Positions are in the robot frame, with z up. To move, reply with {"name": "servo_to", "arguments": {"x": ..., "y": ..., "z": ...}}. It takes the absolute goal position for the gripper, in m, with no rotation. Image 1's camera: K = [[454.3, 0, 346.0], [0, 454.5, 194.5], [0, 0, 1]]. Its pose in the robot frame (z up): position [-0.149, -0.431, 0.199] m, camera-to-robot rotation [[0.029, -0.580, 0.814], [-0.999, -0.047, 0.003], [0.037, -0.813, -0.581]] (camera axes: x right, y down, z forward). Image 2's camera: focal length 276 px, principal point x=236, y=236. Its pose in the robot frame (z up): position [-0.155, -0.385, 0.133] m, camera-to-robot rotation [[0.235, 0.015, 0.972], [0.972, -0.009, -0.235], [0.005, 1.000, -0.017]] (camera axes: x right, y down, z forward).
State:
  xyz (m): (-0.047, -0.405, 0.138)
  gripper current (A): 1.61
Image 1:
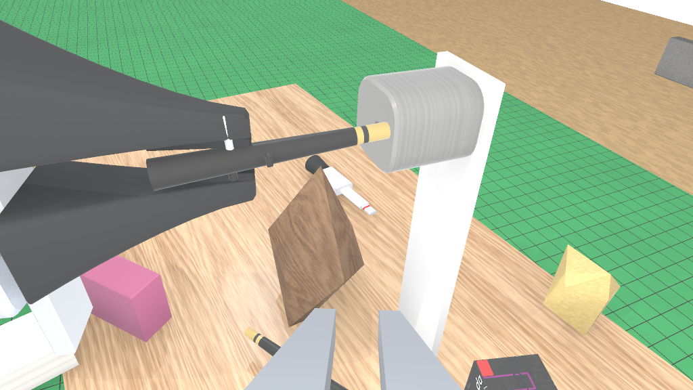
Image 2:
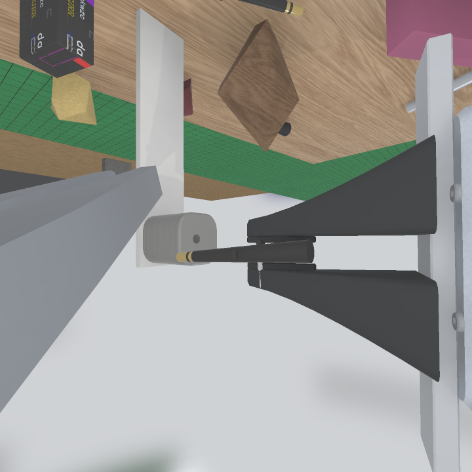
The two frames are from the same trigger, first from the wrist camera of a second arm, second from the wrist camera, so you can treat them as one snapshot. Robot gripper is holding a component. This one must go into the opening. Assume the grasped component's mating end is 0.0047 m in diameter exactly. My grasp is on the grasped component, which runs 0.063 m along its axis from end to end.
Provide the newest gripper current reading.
1.61 A
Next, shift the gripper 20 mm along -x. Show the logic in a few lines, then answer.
Now at (-0.047, -0.405, 0.138)
Move by (-0.020, 0.000, 0.000)
x: -0.047 - 0.020 = -0.067
y: -0.405 + 0.000 = -0.405
z: 0.138 + 0.000 = 0.138
Answer: {"name": "servo_to", "arguments": {"x": -0.067, "y": -0.405, "z": 0.138}}
